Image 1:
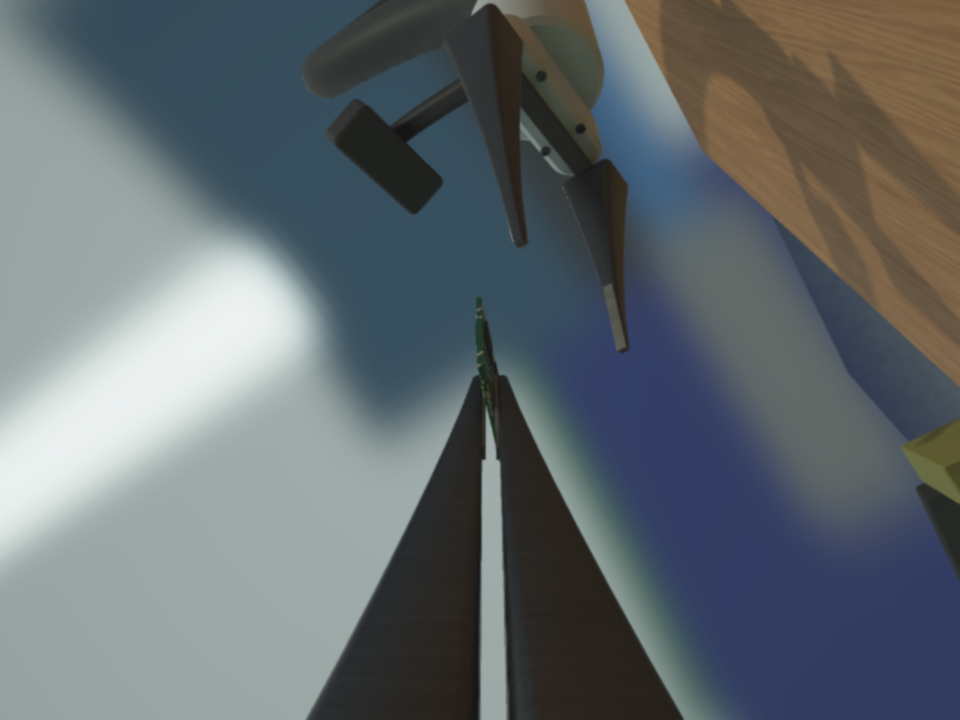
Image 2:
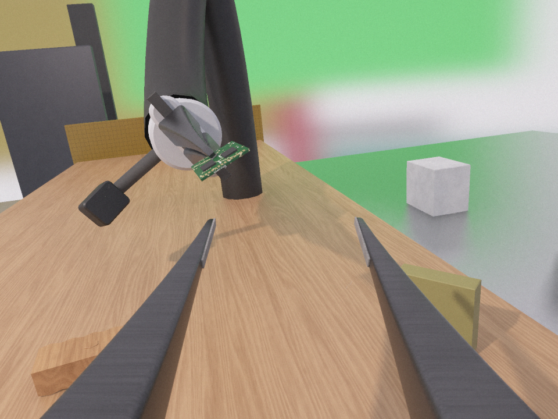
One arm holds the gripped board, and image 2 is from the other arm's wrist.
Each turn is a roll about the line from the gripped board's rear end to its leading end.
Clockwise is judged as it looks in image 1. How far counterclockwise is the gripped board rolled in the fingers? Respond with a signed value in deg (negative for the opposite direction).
10
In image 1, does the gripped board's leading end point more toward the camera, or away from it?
Away
